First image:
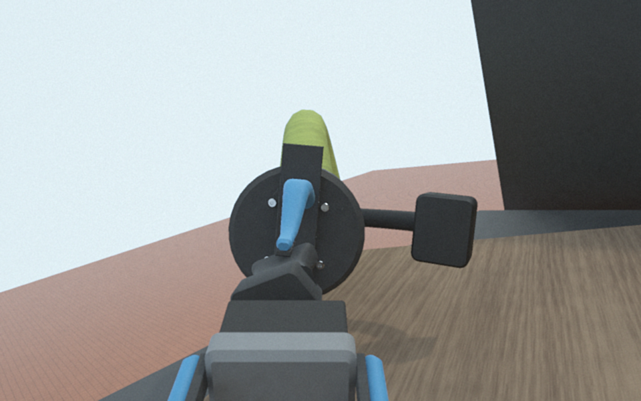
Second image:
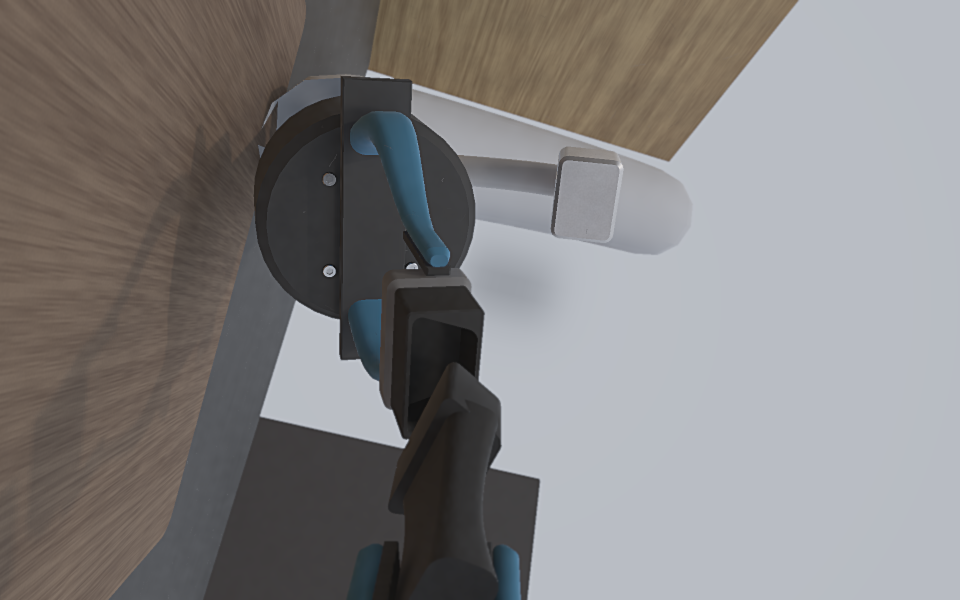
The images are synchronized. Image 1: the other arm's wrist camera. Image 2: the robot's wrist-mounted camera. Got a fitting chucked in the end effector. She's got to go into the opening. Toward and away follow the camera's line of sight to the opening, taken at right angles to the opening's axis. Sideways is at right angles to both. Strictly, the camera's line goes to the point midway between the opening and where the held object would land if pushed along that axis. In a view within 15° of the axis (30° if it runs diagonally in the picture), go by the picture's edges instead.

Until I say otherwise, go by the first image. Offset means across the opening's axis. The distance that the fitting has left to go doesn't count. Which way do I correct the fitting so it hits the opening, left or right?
right
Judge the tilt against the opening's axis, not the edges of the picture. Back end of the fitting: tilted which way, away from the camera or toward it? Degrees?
Away from the camera, 17.8°
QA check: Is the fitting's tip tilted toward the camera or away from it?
The tip is tilted 17.8° toward the camera.
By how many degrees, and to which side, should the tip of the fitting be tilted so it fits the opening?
3.0° to the right
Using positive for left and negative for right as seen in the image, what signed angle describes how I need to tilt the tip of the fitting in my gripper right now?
-3.0°
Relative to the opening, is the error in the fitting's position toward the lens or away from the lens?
Away from the lens
